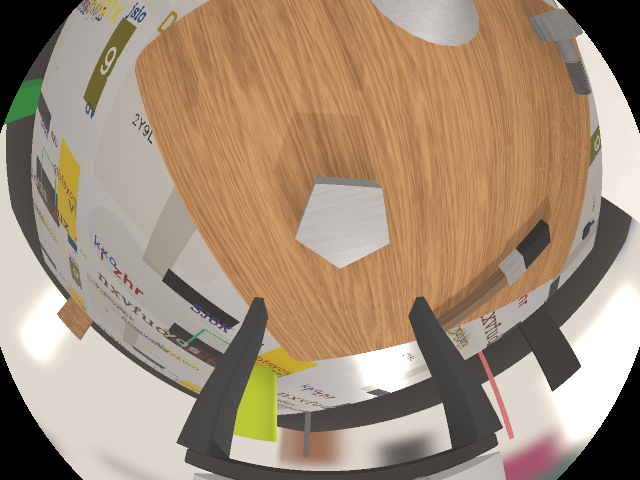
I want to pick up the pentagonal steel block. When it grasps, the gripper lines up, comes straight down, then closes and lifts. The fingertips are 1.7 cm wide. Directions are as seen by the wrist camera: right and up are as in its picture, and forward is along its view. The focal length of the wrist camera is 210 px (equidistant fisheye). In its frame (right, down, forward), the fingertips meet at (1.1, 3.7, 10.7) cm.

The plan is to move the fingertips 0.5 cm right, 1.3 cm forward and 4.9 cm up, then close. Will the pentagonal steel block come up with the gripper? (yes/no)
yes

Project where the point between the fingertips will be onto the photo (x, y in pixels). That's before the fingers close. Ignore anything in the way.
(348, 220)

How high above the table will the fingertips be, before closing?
1.3 cm
